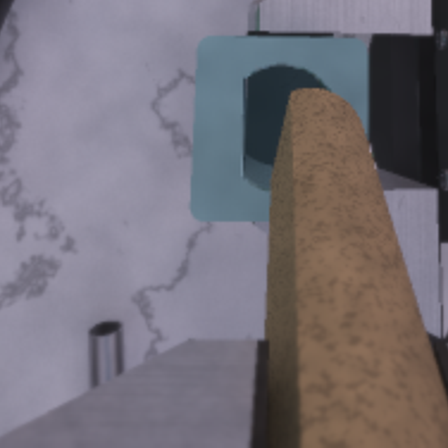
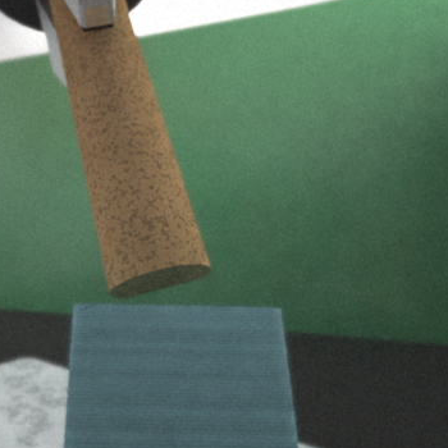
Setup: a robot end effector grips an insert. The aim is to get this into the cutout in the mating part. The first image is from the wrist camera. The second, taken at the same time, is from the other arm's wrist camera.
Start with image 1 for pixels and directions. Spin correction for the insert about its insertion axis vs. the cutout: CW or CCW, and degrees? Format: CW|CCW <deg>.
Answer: CCW 11.5
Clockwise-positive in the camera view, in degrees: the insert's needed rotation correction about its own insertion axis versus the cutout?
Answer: -11.5°
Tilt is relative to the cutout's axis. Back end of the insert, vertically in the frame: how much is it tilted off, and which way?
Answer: 13.6°, down
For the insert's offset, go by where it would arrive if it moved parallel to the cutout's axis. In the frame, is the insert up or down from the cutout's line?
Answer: It's down from the line in the frame.
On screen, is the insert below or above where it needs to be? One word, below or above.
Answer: below
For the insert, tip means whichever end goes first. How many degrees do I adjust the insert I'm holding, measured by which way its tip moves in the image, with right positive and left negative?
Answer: -1.9°
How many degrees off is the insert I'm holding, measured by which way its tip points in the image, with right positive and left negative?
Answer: 1.9°
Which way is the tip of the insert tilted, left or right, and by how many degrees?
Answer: Right, 1.9 degrees
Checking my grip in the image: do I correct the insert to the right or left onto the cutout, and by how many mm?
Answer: Left, 5.3 mm
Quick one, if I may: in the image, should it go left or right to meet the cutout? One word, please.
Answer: left
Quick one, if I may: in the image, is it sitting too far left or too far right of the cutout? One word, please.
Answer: right
